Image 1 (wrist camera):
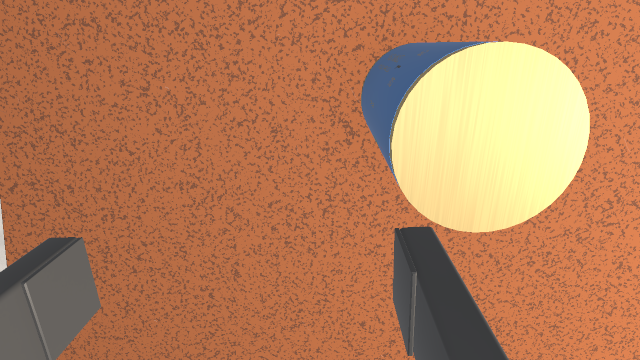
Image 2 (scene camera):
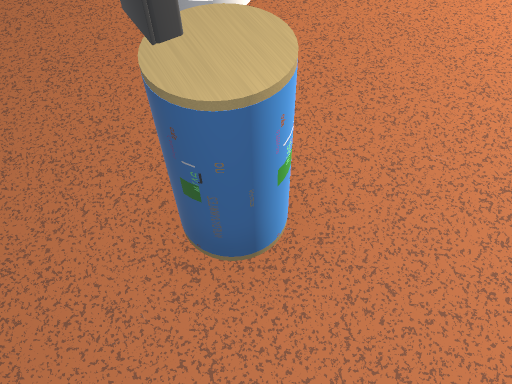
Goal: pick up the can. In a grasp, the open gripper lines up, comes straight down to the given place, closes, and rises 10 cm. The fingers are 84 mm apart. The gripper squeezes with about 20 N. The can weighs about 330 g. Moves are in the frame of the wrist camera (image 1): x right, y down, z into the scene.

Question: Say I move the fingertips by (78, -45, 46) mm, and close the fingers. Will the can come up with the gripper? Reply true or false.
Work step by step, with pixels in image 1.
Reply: Open fingertips: (356, 132) and (571, 125)
Their height above the table: 98 mm
Way in: clear.
The fingers overlap it by 24 mm from their tips.
Width at the pads: 65 mm
Once gripped, the pads press on it head-on.
Weight: about 330 g
Center of mass: (439, 114), 1 mm horizontally from the middle of where it's gripped
The pads can hold that.
Answer: true

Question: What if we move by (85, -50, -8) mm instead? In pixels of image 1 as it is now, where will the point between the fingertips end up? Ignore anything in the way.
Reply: (567, 81)

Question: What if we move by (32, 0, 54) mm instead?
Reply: (345, 239)

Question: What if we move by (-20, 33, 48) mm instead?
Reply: (216, 322)
